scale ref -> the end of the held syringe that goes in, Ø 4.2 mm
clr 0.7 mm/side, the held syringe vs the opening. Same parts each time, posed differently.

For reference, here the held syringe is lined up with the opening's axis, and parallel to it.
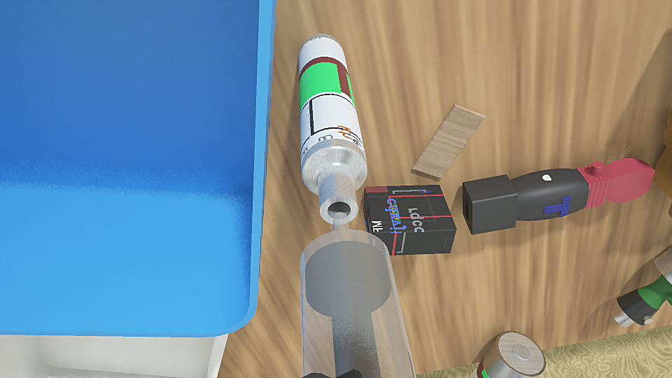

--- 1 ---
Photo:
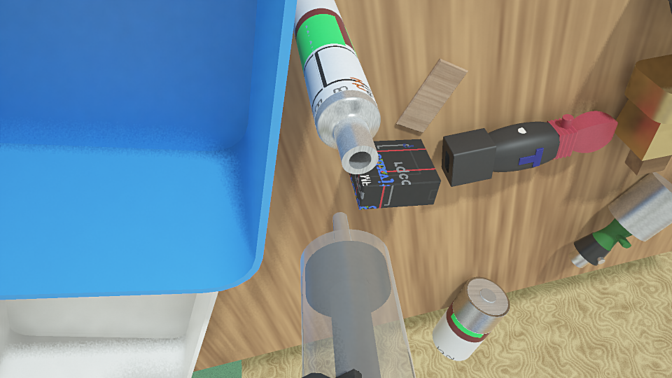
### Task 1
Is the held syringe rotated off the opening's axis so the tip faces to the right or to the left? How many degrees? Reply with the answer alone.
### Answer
Right, 4°
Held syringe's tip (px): (339, 217)

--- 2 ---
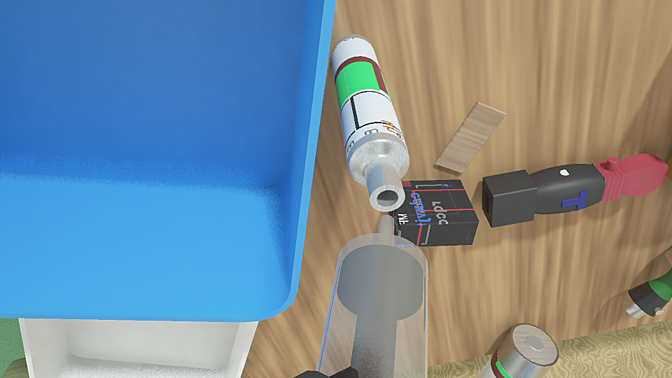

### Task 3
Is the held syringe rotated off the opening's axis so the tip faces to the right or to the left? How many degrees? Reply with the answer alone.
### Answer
Right, 13°
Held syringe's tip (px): (387, 220)

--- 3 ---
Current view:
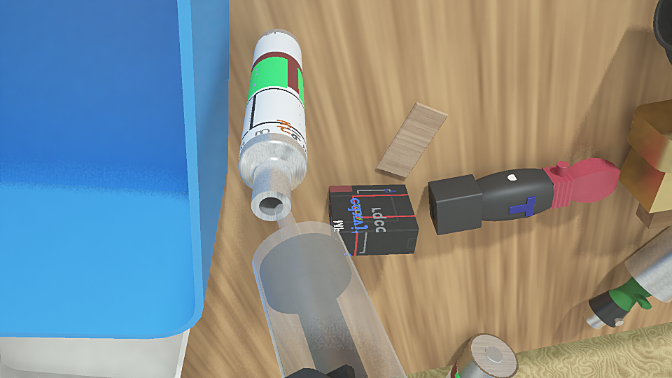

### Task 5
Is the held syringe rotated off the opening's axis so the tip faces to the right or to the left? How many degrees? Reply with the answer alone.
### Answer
Left, 15°
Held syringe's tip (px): (281, 209)

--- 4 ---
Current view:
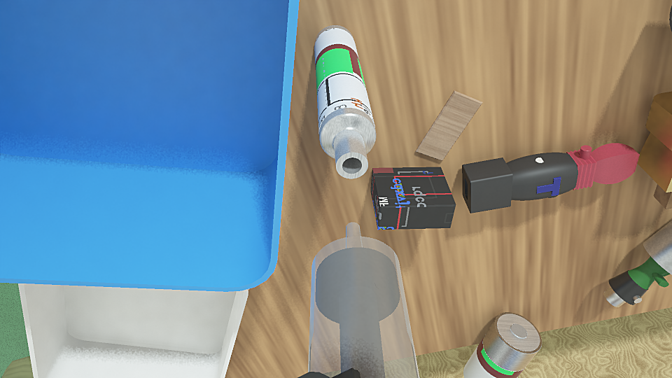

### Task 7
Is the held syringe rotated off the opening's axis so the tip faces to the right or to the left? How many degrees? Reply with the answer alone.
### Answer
Right, 2°
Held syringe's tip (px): (352, 227)

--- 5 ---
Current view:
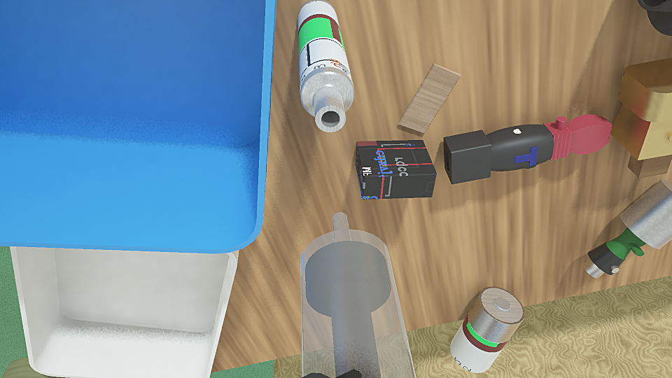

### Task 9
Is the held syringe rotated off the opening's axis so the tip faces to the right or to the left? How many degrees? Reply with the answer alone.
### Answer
0°
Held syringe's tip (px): (339, 217)

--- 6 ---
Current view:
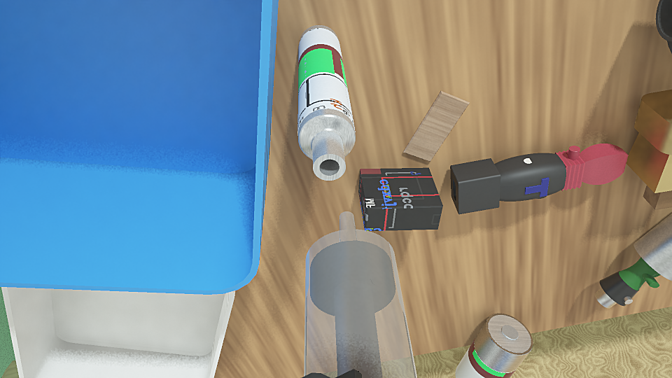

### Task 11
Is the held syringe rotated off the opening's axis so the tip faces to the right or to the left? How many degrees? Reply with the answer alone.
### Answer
Right, 1°
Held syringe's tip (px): (346, 216)
